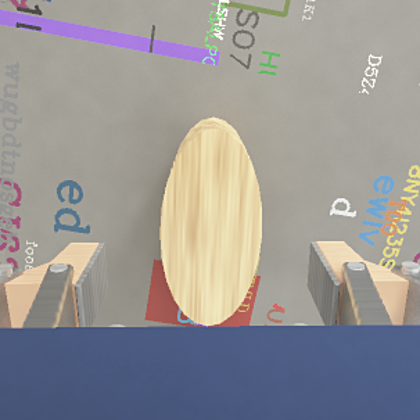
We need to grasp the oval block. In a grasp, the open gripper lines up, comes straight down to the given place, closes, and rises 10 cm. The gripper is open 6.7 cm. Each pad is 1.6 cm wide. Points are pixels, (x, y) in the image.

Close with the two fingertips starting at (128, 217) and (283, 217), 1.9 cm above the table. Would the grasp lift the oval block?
Yes.
